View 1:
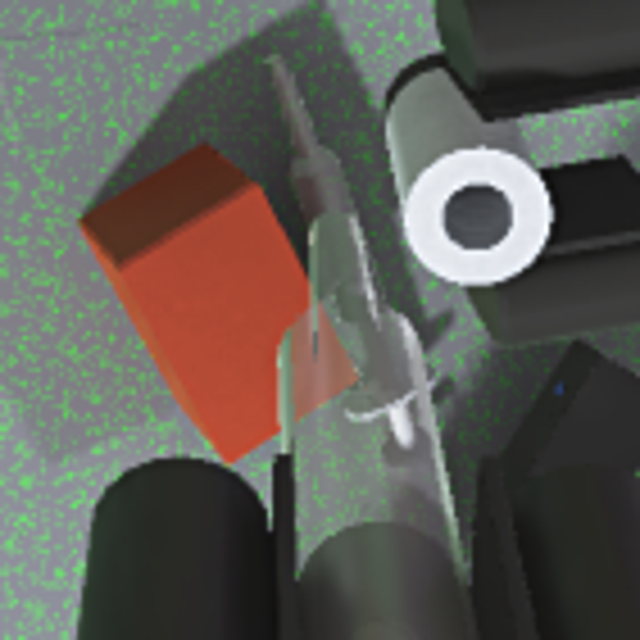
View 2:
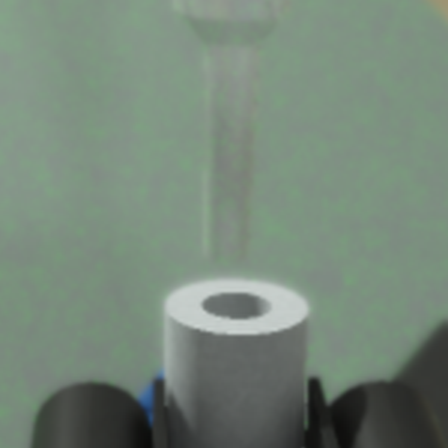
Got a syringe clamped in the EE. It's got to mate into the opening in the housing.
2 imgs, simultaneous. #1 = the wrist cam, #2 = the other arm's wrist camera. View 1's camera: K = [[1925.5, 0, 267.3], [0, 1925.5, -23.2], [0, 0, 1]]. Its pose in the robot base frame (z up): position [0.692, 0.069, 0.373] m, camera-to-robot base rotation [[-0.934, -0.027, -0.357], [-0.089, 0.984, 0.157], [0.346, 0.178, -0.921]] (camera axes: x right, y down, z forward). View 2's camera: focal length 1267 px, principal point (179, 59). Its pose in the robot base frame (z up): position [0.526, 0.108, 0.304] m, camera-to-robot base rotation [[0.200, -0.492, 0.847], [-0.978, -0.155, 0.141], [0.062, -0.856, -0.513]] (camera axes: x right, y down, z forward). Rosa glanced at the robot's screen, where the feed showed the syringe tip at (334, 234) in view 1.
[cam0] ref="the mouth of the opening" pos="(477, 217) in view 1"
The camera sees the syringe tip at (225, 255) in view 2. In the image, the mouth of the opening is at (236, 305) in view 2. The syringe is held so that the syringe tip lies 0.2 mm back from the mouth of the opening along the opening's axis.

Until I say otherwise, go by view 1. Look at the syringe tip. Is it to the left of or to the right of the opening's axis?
left
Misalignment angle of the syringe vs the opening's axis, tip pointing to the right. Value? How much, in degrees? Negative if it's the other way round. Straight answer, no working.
0
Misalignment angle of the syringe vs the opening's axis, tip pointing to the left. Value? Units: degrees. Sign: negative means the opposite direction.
0
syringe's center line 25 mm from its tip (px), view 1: (350, 363)
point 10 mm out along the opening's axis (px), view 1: (491, 263)
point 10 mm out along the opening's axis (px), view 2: (239, 199)
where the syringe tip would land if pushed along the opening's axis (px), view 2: (225, 256)
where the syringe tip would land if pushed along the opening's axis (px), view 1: (334, 233)
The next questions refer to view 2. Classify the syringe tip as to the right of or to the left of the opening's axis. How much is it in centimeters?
0.11 cm left
